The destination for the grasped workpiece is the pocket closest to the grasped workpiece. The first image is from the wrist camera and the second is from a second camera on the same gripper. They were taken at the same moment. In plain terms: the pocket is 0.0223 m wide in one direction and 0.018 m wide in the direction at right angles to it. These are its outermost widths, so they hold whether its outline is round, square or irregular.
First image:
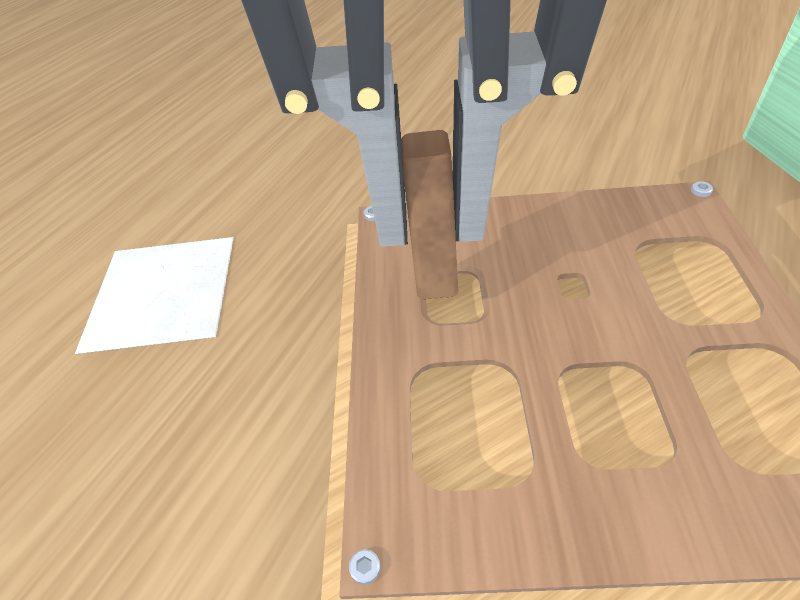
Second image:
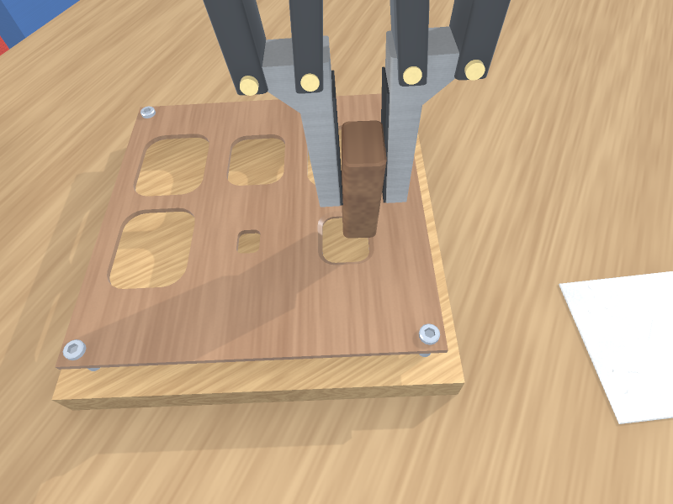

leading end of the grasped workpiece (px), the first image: (436, 282)
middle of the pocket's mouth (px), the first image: (453, 293)
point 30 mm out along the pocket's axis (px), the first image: (453, 221)
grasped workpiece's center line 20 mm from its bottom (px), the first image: (432, 227)
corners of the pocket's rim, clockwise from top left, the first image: (424, 271), (477, 267), (486, 318), (427, 322)
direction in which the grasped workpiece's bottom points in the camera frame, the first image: [0.11, 0.76, 0.64]
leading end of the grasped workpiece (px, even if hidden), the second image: (358, 219)
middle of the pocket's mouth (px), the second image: (345, 236)
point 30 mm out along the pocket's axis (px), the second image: (342, 184)
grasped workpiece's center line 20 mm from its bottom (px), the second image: (360, 189)
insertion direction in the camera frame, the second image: [0.05, 0.56, 0.83]
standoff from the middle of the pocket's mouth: 8 mm
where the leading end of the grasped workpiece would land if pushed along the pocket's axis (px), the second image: (358, 231)
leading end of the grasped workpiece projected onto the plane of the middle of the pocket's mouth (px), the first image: (437, 299)
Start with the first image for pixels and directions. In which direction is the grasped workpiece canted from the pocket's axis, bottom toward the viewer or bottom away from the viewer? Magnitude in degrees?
8° toward
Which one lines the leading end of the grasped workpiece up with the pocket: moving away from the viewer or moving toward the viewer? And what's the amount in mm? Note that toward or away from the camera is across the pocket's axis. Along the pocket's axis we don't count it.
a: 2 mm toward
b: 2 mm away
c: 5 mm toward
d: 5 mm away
b
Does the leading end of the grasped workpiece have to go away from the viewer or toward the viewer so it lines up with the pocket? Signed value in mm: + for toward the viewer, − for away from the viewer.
-2
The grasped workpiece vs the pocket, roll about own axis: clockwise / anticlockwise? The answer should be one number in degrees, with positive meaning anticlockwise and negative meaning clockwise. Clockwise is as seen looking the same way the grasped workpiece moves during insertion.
0
